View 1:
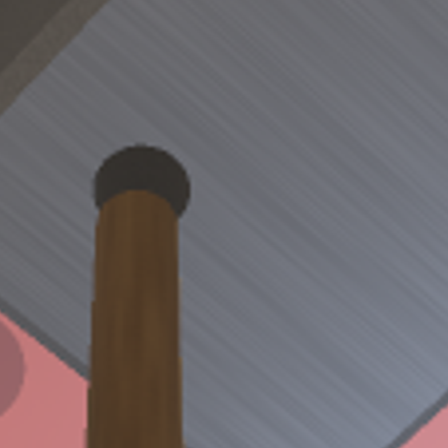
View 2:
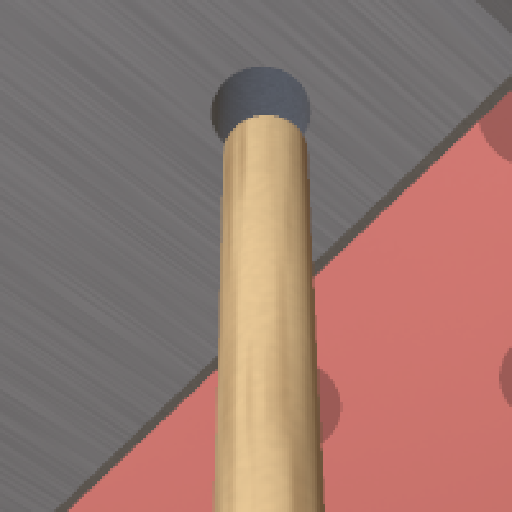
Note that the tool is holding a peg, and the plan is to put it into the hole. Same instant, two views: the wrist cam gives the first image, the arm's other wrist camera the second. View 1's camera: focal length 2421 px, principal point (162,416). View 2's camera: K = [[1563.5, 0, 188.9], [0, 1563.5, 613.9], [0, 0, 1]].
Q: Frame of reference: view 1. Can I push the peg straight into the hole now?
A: Yes. It's lined up and straight, so slide it straight in.
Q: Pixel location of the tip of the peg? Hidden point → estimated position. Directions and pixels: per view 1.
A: (137,224)
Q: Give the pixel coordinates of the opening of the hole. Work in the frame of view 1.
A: (141,190)
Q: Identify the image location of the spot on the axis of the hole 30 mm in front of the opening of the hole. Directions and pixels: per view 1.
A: (138,368)
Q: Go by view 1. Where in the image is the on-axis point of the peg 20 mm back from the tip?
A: (135,343)
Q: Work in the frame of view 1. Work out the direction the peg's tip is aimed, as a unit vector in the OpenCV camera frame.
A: [0.00, -0.48, 0.88]
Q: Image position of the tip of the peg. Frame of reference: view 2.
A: (265,149)
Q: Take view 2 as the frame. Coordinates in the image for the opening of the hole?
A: (260,113)
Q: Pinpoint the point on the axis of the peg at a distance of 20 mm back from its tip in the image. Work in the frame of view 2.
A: (267,303)
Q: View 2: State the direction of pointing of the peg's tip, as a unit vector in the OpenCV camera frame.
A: [0.03, -0.71, 0.70]
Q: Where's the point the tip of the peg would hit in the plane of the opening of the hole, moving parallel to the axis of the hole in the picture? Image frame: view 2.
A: (264,110)
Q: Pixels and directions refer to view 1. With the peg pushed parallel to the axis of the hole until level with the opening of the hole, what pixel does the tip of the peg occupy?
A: (137,193)
